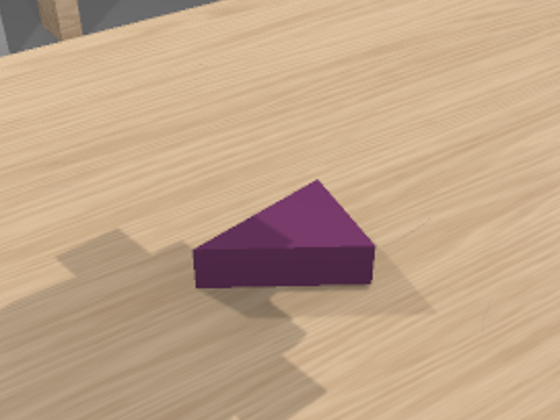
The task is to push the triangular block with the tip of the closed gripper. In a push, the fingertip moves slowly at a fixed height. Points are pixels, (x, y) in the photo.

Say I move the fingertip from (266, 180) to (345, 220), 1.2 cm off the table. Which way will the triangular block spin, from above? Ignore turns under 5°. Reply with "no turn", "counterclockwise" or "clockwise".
clockwise
